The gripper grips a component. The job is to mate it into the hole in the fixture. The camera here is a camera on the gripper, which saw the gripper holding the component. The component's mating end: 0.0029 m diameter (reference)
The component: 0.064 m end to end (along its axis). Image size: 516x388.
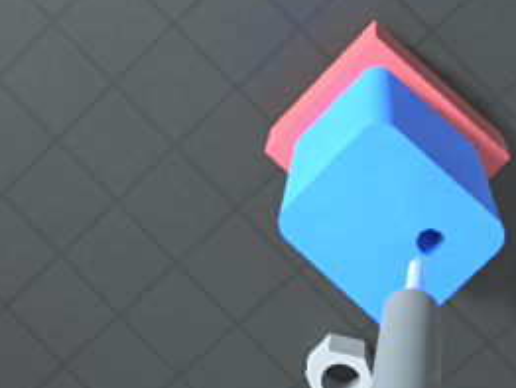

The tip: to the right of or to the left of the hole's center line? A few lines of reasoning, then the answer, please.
Tip at (418, 257), hole at (430, 242)
Gap along the axis ≈ 7.3 mm
Pushed straight in, it lands at (416, 239)
Its miss has a component of 13.9 px to the left
Scale that way ≈ 5.18 px/mm
Offset = 13.9 / 5.18 = 2.7 mm
So: Left

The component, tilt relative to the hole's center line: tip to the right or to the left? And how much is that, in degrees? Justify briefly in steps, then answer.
Tip at (418, 257)
30 mm back along its center line: (410, 342)
If it were straight, that would be at (429, 346)
The difference has a component of 18.4 px to the left
At about 6.45 px/mm, that's 18.4 / 6.45 = 2.9 mm
Its tail end leans asin(2.9 / 30) = 6° that way, so its tip points to the right
So: Right, 6 degrees

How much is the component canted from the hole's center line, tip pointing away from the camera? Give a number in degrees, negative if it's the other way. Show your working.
Tip at (418, 257)
30 mm back along its center line: (410, 342)
If it were straight, that would be at (429, 346)
The difference has a component of 4.0 px nearer to the camera
At about 5.99 px/mm, that's 4.0 / 5.99 = 0.7 mm
Its tail end leans asin(0.7 / 30) = 1° that way, so its tip points further from the camera
So: 1

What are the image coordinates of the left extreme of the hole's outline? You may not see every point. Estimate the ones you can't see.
(416, 243)

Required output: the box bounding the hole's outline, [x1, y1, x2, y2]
[416, 228, 445, 256]

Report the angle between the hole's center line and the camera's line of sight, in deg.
26 degrees

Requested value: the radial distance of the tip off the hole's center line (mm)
2.8 mm
